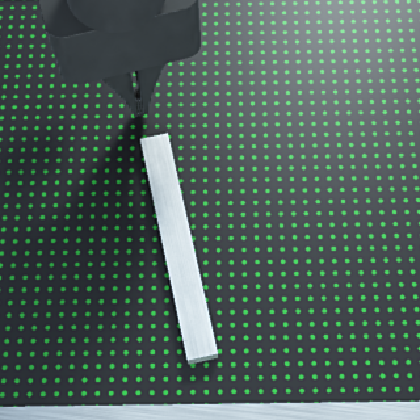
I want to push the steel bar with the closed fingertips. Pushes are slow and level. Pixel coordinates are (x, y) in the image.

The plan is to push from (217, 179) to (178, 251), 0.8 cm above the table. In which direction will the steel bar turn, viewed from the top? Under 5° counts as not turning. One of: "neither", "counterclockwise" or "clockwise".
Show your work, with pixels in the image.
In the image, it goes mostly down.
The center of mass is at (177, 243).
The push's line passes through the center of mass.
Pushing down, through the center of mass, slides it with almost no turn.
Answer: neither
